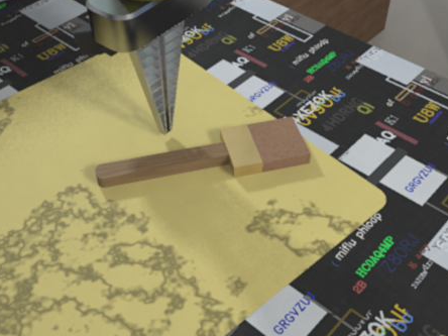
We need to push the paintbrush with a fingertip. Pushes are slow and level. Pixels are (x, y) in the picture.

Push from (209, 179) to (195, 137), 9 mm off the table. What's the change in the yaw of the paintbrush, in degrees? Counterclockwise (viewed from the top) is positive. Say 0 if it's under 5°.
-28
